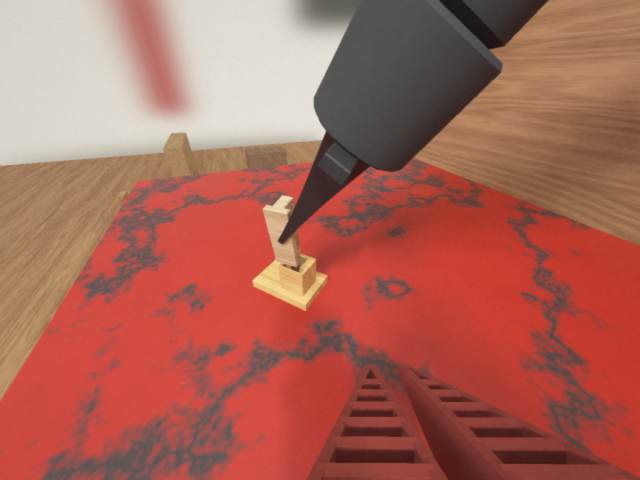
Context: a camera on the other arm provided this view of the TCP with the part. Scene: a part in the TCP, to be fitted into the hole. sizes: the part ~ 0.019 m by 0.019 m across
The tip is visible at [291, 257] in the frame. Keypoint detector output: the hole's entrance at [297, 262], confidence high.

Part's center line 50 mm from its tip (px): [282, 209]
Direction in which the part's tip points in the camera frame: [0.05, 0.73, 0.68]
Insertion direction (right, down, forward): [-0.01, 0.82, 0.57]
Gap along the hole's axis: 9.6 mm
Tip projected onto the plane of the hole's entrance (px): [292, 265]
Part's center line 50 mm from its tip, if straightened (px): [287, 204]
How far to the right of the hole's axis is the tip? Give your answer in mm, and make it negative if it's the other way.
-4.7
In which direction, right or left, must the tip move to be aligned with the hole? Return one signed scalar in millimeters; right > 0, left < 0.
4.7
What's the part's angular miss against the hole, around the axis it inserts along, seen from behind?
7 degrees counterclockwise
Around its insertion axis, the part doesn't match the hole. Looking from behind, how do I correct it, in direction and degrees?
Clockwise by 7°
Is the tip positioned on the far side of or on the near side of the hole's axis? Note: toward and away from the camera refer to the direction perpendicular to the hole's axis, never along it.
Near side
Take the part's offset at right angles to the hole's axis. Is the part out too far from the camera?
No
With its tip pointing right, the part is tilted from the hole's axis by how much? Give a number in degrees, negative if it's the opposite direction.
5
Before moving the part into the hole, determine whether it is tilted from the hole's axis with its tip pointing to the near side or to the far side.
Far side
